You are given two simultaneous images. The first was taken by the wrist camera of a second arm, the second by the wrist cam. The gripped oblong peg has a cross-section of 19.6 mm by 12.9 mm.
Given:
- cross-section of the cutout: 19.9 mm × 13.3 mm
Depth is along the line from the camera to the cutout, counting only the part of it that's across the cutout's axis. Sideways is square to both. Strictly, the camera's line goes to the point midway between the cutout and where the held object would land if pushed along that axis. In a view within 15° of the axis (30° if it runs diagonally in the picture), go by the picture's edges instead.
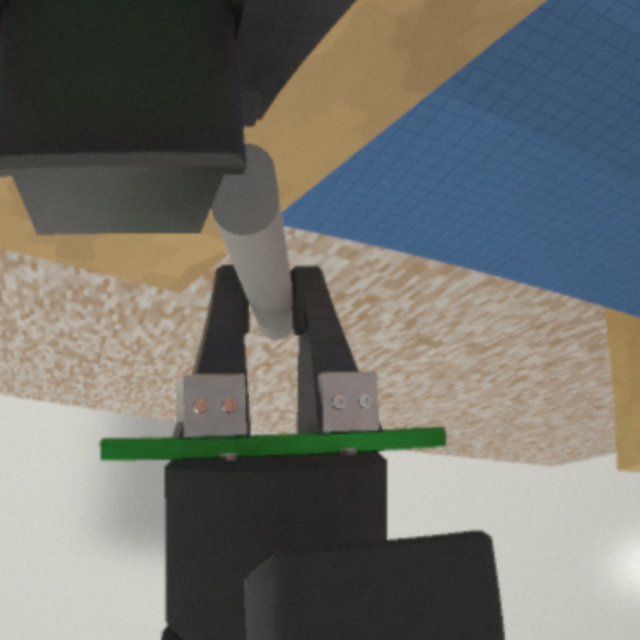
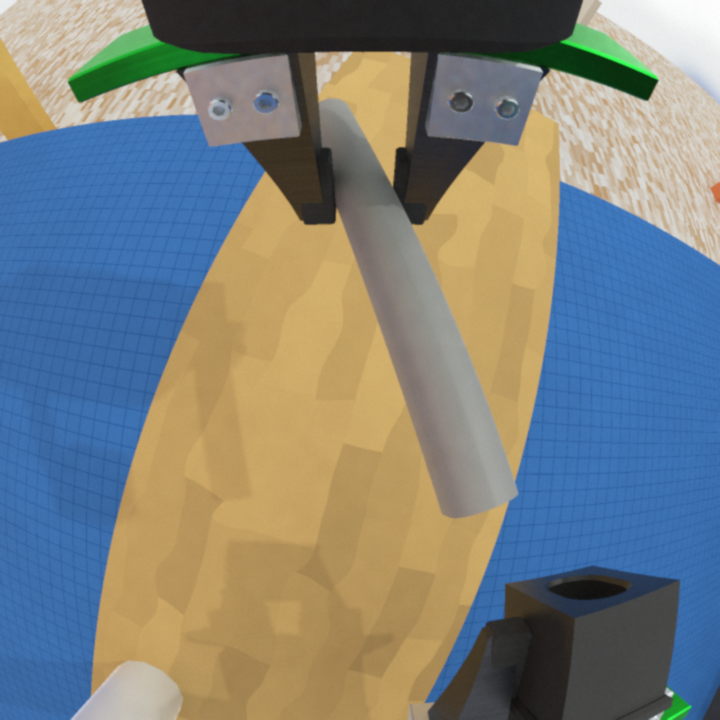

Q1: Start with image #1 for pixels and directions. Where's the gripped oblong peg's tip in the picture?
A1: (243, 187)
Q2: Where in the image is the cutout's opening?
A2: (117, 140)
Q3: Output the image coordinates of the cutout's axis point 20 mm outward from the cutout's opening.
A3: (118, 186)
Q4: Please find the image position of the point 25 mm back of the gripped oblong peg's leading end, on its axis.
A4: (255, 232)
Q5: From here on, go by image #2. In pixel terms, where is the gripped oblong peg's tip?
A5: (478, 504)
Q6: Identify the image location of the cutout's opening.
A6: (586, 585)
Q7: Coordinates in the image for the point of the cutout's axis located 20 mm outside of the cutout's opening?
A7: (584, 492)
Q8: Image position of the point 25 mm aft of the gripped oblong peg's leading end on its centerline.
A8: (436, 380)
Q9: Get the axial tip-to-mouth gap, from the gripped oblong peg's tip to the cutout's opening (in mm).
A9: 20 mm
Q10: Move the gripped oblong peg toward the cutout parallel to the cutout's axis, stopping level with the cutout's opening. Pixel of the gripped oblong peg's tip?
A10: (478, 607)
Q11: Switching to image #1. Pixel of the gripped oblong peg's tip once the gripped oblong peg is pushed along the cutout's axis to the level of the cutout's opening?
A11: (265, 142)
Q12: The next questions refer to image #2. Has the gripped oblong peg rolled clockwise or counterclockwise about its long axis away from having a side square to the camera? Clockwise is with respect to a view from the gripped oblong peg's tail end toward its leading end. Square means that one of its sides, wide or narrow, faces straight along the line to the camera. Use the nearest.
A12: counterclockwise
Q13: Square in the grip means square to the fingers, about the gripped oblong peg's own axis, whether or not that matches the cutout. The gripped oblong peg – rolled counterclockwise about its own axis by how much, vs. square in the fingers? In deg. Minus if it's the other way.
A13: 0
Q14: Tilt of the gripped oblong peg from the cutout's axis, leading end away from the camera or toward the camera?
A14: away
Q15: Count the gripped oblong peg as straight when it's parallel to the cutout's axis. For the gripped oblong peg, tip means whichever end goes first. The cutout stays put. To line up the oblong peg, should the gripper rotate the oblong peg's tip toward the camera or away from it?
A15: Rotate the tip 10° toward the camera.
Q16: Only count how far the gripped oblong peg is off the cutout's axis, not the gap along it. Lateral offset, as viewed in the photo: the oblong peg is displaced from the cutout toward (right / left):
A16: Left
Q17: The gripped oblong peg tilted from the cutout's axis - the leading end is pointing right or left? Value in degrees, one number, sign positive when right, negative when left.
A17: 14
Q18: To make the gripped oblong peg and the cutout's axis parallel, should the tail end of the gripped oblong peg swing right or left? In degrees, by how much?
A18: right, 14°
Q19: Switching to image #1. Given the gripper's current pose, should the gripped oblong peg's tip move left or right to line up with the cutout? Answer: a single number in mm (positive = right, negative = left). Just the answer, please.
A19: -23
